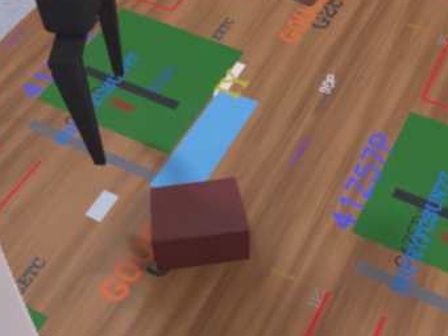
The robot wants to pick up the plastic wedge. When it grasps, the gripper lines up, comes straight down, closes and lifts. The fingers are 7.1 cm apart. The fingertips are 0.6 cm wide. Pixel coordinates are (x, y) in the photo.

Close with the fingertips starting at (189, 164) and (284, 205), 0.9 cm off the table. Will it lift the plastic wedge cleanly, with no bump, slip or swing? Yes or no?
No
